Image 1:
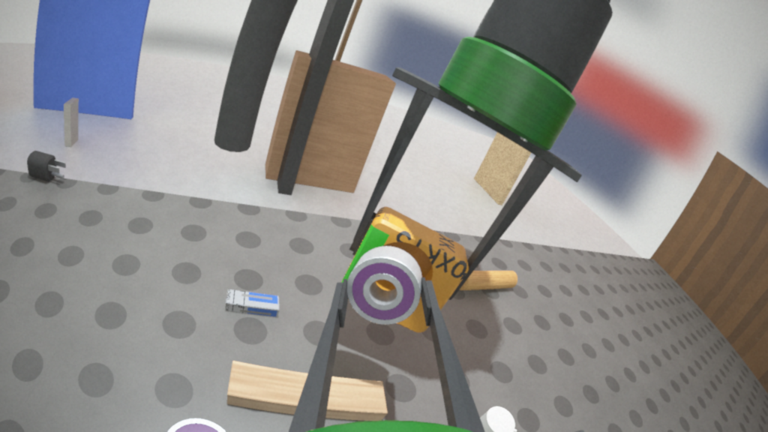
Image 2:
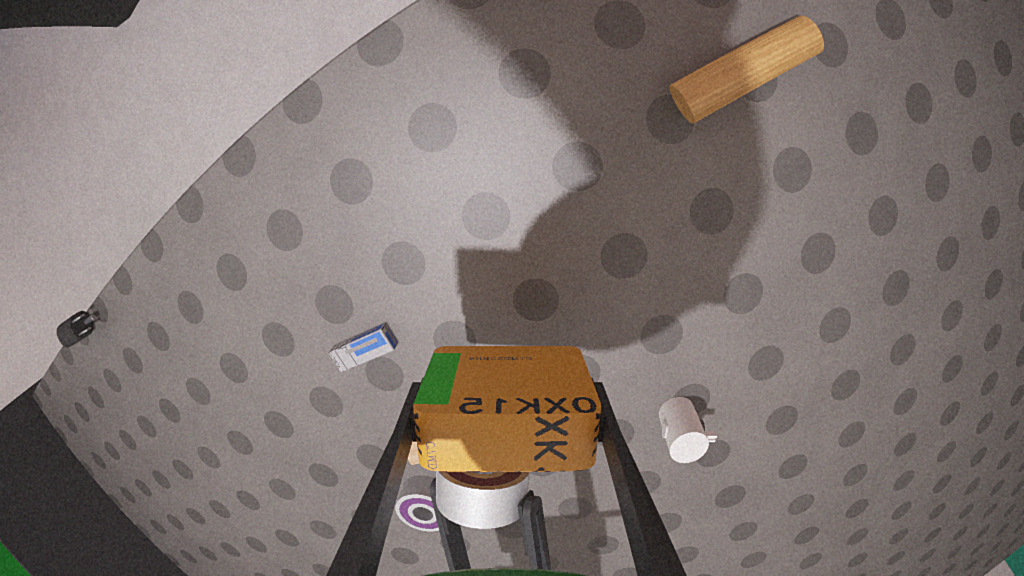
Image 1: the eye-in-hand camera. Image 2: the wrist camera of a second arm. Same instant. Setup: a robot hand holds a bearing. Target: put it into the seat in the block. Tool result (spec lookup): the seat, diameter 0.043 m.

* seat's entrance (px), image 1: (400,271)
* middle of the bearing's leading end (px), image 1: (387,278)
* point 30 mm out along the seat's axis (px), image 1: (395,295)
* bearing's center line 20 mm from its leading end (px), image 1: (383,291)
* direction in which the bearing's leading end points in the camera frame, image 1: [0.15, -0.21, 0.97]
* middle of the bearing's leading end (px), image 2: (483,465)
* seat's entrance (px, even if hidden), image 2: (498,438)
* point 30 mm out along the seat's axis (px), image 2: (499,491)
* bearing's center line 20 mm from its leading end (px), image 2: (481,500)
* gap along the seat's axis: 15 mm
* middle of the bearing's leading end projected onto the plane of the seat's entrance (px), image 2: (482,437)
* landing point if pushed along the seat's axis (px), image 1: (390,267)

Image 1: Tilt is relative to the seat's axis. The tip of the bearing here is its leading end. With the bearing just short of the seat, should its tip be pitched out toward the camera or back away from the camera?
Out toward the camera

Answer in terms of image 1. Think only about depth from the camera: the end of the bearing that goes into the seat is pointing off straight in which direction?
Away from the camera

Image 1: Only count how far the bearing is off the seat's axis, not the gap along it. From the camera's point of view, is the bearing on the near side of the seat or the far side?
The near side.

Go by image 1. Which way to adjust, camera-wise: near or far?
Far.

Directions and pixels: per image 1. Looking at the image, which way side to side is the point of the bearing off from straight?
Right
